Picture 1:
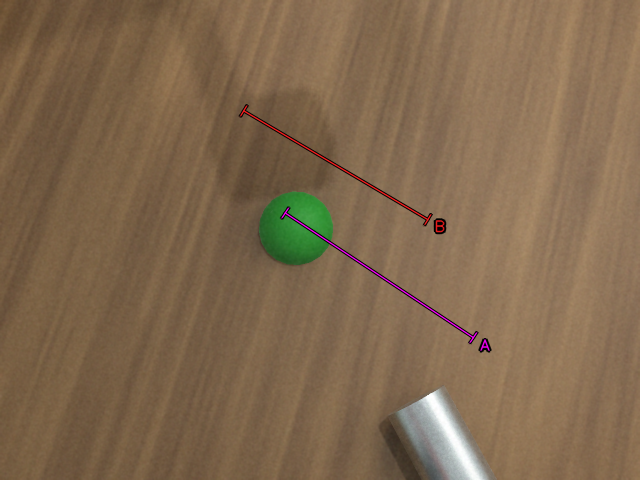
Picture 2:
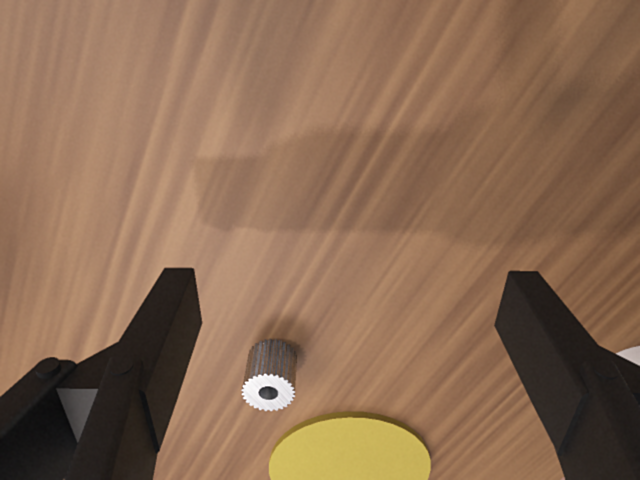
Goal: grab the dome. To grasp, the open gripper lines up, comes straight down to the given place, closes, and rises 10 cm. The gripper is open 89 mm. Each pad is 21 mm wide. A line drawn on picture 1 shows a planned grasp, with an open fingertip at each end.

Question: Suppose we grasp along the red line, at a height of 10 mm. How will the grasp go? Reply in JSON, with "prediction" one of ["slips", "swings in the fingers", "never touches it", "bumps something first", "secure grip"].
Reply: {"prediction": "never touches it"}
